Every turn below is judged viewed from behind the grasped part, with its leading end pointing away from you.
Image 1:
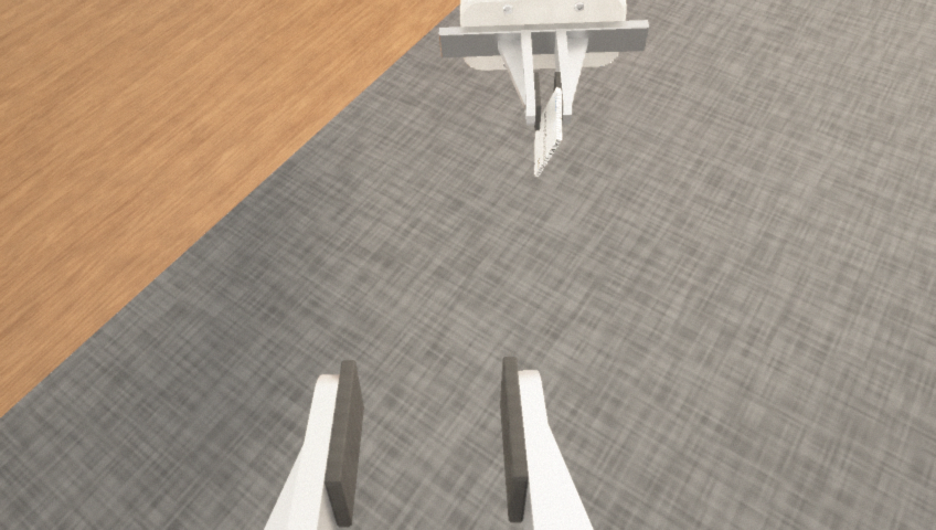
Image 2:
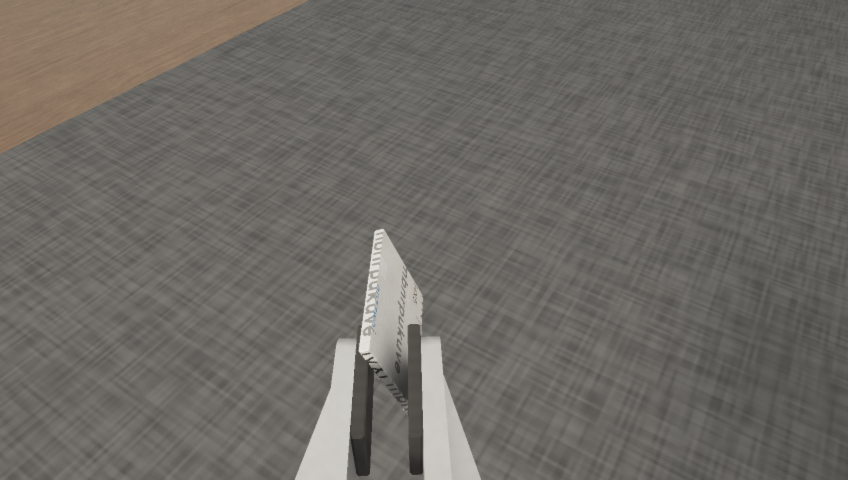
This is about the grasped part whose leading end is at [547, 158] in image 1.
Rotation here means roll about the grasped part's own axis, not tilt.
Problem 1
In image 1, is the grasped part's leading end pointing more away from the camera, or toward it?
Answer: Toward
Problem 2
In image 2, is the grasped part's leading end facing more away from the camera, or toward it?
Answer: Away
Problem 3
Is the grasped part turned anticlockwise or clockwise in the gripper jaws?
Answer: Anticlockwise
